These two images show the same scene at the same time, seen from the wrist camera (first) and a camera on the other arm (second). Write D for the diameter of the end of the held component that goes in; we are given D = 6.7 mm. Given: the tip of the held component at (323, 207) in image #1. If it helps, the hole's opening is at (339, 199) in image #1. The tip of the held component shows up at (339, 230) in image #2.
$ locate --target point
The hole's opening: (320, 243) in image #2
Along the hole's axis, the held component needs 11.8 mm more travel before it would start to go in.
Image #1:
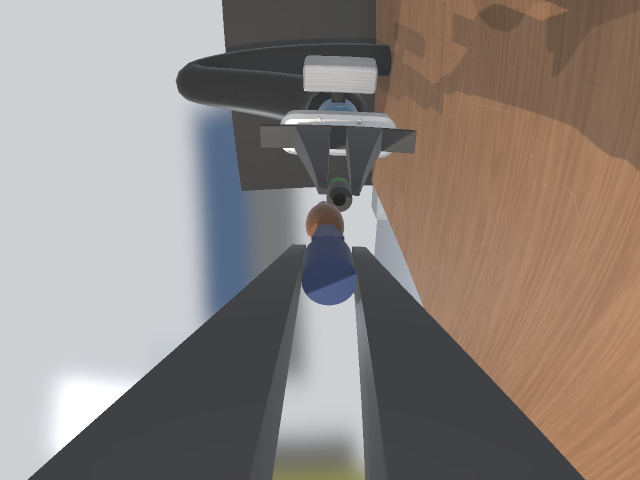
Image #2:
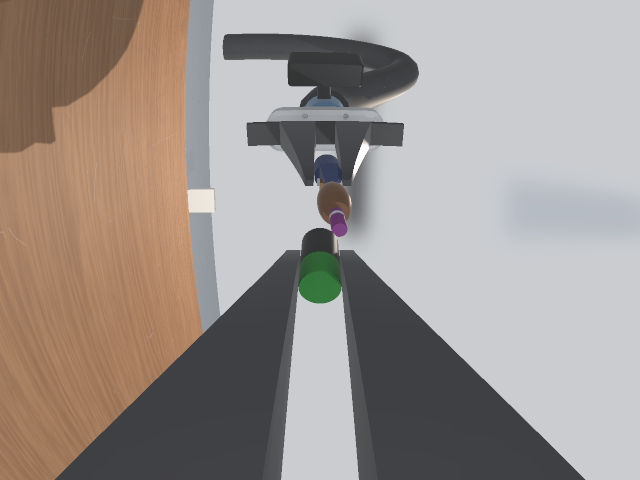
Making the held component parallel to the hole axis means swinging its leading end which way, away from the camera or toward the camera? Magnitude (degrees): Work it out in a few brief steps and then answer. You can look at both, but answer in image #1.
If it were straight, the held component would be seen about 16° from end-on
It's seen about 16° from end-on
Its rear end leans 16 - 16 = 0°
Final answer: 0°
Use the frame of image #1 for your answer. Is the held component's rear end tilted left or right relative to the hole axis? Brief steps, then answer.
Leading end at (323, 207)
50 mm back along its center line: (326, 247)
If it were straight, that would be at (319, 247)
The difference has a component of 7.6 px right
At about 2.83 px/mm, that's 7.6 / 2.83 = 2.7 mm
Its rear end leans asin(2.7 / 50) = 3° that way, so its leading end points left
Final answer: right
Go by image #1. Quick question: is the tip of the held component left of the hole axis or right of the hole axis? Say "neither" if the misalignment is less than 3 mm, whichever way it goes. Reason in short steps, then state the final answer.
Leading end at (323, 207), hole at (339, 199)
Gap along the axis ≈ 11.8 mm
Pushed straight in, it lands at (324, 201)
Its miss has a component of 15.4 px left
Scale that way ≈ 1.91 px/mm
Offset = 15.4 / 1.91 = 8.1 mm
Final answer: left
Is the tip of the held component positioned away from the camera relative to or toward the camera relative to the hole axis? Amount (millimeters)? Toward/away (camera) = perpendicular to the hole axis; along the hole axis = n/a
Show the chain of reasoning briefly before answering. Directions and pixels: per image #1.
Image #1: leading end at (323, 207), hole at (339, 199)
Image #2: leading end at (339, 230), hole at (320, 243)
Let g be the gap along the axis, d the offset away from image #1's camera, and s the offset to the right in image #1
s ≈ -8.0 mm
In image #1 it looks 3.4 mm out along the axis: 0.26 g + 0.96 d + 0.08 s = 3.4
In image #2 it looks 5.5 mm out along the axis: 0.54 g - 0.84 d + 0.01 s = 5.5
Solving: g = 11.9 mm, d = 1.0 mm
Final answer: away, 1.0 mm
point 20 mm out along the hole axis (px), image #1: (340, 210)
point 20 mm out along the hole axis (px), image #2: (320, 218)
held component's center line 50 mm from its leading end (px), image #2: (329, 182)
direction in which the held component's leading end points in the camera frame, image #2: [0.05, 0.53, -0.85]
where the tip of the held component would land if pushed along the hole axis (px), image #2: (341, 246)
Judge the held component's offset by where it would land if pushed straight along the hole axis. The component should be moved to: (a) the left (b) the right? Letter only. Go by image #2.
a
